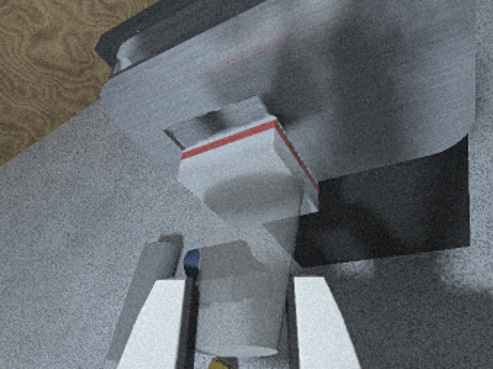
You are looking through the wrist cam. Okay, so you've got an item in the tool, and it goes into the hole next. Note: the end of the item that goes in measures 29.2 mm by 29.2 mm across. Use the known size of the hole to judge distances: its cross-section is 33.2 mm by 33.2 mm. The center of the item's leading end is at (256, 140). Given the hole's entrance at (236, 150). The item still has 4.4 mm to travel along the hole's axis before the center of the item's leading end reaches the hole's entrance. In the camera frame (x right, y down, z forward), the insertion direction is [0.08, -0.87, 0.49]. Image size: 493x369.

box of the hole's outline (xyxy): [166, 97, 300, 187]
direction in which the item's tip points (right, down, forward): [0.07, -0.87, 0.49]
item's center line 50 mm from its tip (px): (240, 295)
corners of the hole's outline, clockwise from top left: (166, 131), (256, 97), (300, 167), (221, 187)
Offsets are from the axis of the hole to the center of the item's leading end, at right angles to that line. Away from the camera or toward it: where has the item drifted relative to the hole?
Toward it
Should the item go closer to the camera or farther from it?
Farther
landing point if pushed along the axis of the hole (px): (257, 130)
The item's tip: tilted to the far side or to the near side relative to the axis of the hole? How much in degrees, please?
0°
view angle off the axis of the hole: 49°
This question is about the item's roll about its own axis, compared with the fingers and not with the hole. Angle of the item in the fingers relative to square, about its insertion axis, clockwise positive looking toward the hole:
-28°
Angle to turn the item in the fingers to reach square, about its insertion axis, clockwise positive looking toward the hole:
+28°
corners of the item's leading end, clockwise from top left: (220, 131), (267, 113), (290, 149), (247, 163)
